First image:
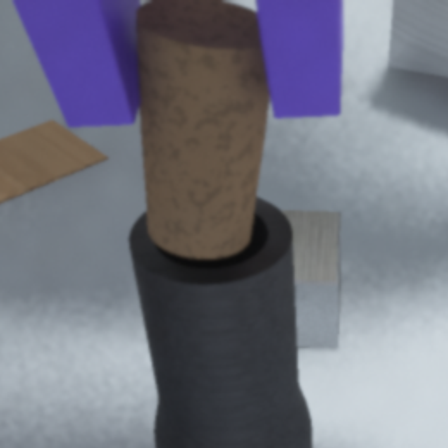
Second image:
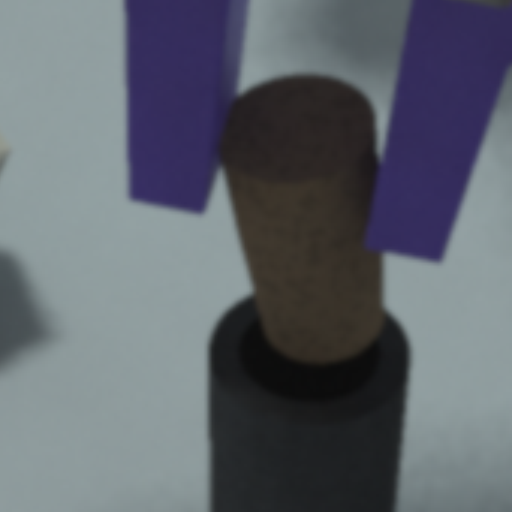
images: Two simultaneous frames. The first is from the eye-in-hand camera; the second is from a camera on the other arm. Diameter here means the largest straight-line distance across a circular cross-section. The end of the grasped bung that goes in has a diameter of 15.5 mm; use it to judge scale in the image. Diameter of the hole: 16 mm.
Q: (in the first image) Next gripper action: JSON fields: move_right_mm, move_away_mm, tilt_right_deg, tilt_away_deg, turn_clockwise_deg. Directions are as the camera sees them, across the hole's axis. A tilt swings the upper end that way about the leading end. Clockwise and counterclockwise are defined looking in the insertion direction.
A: {"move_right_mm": 1.6, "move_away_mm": 2.8, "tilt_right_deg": -8, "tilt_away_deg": -4, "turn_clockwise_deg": 0}
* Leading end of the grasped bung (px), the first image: (199, 231)
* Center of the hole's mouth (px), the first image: (211, 234)
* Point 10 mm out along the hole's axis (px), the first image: (204, 172)
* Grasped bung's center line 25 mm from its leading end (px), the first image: (206, 50)
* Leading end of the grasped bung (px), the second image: (323, 316)
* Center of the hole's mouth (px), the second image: (309, 351)
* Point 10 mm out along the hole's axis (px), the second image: (312, 285)
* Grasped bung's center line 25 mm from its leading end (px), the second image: (299, 151)
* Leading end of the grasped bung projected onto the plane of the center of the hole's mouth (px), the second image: (322, 333)
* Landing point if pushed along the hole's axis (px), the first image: (201, 247)
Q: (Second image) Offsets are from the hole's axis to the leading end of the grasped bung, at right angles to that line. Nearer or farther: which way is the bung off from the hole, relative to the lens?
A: Farther
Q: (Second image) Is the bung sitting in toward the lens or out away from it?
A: out
